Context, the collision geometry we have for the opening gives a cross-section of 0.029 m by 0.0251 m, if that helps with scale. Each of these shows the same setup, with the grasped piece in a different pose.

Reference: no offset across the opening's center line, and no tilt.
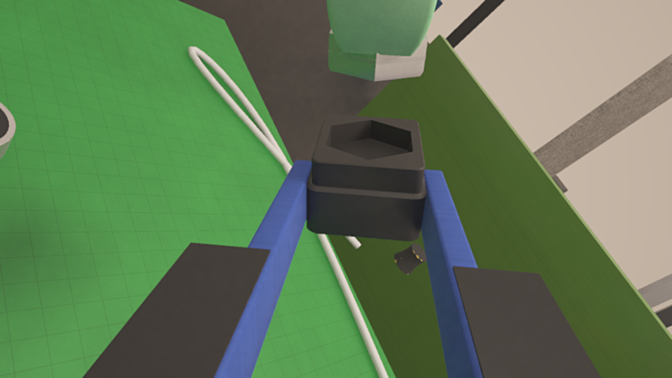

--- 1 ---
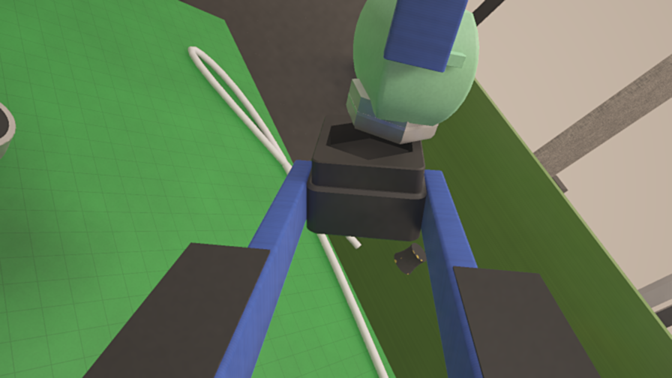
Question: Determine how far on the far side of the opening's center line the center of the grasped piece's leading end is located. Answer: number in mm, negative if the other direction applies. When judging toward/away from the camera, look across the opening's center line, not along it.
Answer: 4.6
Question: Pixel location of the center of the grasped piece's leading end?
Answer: x=388, y=123
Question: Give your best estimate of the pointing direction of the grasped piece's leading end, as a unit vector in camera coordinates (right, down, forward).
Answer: [-0.20, 0.83, 0.51]

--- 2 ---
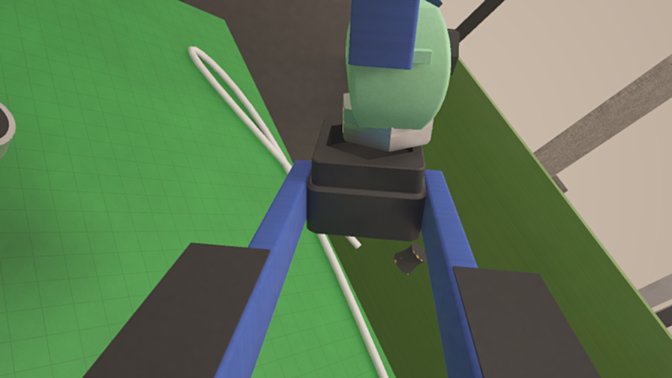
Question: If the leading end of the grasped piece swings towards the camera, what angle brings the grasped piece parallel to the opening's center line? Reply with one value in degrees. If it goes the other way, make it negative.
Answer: -3.4
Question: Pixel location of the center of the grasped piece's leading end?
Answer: x=383, y=133
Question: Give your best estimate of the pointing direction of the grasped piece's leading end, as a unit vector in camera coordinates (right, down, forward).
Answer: [-0.04, 0.88, 0.47]

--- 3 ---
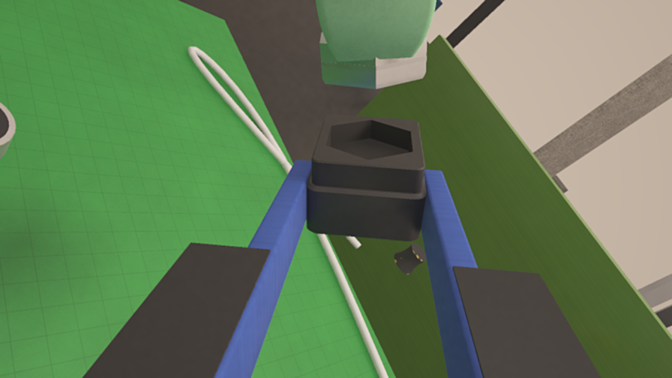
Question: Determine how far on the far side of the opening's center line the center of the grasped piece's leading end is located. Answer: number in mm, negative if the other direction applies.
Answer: -10.5
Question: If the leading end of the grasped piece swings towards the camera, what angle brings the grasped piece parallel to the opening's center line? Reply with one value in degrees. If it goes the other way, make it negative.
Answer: -2.0
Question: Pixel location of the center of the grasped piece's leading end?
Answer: x=371, y=73
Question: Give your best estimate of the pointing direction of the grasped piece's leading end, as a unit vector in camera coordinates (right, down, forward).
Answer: [0.06, 0.88, 0.48]

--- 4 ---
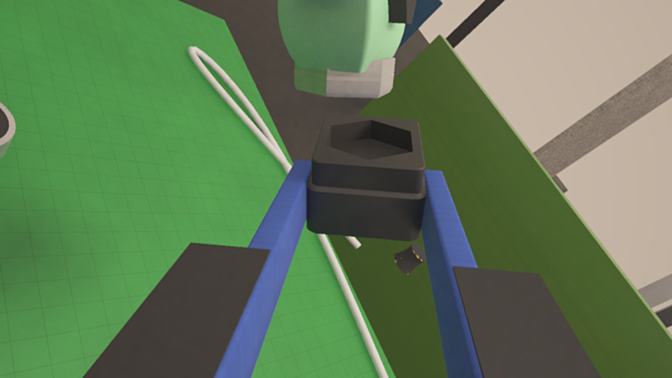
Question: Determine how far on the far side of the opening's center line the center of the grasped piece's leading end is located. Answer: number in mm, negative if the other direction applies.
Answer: 0.6
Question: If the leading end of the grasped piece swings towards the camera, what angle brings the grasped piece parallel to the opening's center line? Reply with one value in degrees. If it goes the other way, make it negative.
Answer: -11.0
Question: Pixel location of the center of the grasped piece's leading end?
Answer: x=344, y=90
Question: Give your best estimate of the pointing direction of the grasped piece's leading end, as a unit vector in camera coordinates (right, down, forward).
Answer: [-0.05, 0.94, 0.34]

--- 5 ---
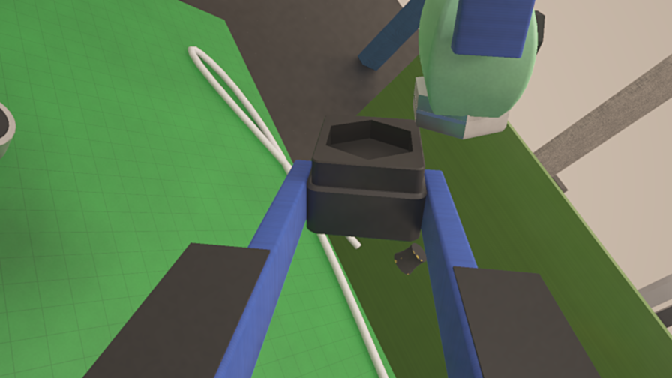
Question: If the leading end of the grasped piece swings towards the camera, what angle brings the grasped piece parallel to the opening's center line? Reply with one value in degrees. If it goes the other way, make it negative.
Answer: 1.0
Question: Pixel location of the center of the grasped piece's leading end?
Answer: x=456, y=119
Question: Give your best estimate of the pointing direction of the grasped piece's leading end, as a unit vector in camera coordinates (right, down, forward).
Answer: [-0.01, 0.85, 0.53]

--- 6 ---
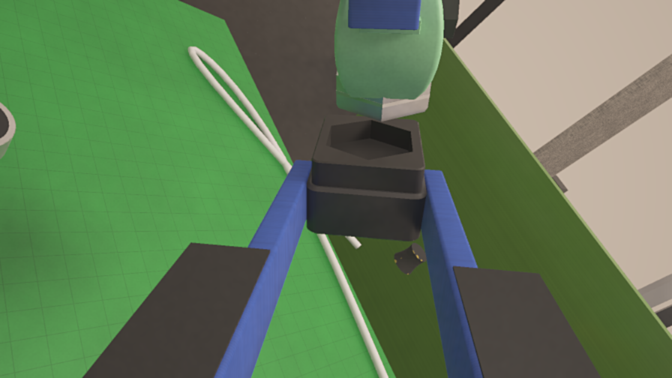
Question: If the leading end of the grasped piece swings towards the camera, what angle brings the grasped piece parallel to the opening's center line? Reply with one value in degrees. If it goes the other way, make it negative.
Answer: 6.0
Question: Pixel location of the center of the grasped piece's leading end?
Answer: x=381, y=98
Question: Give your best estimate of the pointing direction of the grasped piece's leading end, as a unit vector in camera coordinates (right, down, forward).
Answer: [-0.01, 0.80, 0.60]

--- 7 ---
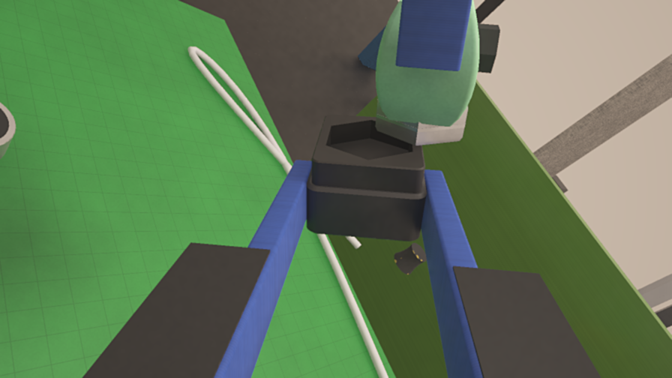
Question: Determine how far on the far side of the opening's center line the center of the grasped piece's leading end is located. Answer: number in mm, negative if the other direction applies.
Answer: 4.1
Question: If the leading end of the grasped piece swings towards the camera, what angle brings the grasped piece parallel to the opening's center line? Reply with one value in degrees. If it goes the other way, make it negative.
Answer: 0.4
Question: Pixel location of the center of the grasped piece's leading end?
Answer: x=419, y=126
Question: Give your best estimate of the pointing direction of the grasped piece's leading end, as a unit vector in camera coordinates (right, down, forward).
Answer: [-0.03, 0.85, 0.52]
